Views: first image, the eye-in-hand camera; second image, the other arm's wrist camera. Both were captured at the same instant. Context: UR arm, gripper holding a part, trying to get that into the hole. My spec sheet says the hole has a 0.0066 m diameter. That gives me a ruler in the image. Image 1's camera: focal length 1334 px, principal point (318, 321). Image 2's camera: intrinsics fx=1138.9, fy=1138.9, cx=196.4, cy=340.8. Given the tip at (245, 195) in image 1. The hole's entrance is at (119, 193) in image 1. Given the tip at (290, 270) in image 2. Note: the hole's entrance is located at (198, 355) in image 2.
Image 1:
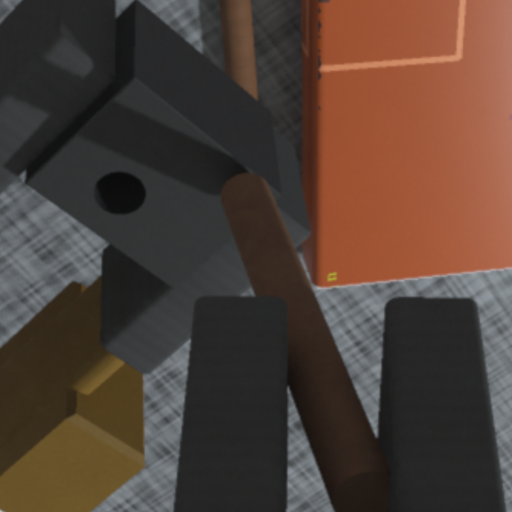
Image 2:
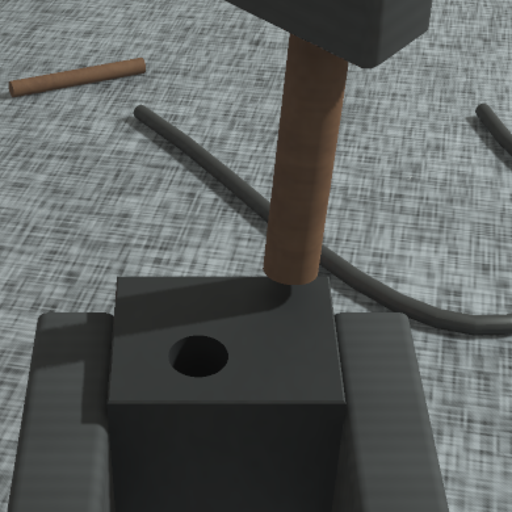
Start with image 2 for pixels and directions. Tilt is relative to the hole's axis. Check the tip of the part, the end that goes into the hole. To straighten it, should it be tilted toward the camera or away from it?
Away from it

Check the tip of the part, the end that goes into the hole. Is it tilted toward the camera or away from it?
Toward the camera

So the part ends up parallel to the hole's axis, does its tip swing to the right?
yes

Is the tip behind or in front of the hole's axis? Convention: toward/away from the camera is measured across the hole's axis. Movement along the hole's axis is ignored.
behind

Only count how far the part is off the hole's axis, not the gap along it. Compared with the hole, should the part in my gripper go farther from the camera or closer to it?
It should go closer to the camera.
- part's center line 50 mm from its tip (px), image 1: (349, 457)
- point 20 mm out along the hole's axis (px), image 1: (116, 291)
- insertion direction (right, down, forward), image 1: [-0.09, -0.64, 0.77]
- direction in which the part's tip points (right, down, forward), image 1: [-0.24, -0.58, 0.78]
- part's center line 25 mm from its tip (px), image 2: (317, 61)
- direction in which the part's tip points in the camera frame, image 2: [-0.06, 0.82, 0.57]
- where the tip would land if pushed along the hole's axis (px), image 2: (289, 286)
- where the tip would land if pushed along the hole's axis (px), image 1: (244, 184)

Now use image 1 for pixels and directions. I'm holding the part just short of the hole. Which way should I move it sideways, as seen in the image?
Left.

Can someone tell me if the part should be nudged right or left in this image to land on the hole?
It should be nudged left.

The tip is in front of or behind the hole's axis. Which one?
in front

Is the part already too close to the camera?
Yes
